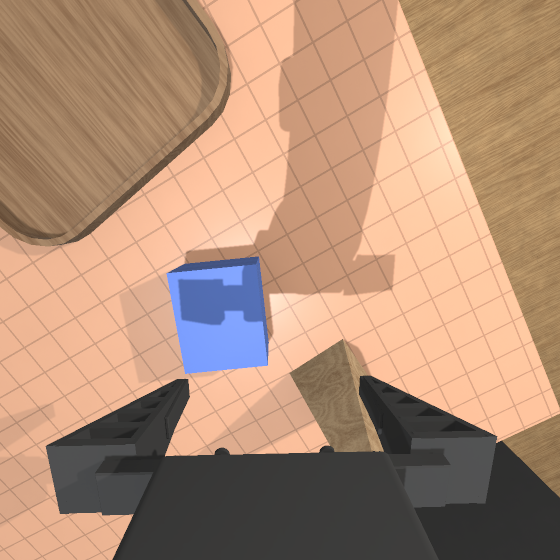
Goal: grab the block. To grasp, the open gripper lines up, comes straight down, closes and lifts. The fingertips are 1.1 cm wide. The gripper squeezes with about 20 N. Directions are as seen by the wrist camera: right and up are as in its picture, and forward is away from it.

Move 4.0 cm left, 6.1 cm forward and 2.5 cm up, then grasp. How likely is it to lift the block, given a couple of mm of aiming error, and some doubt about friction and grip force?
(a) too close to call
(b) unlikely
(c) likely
a
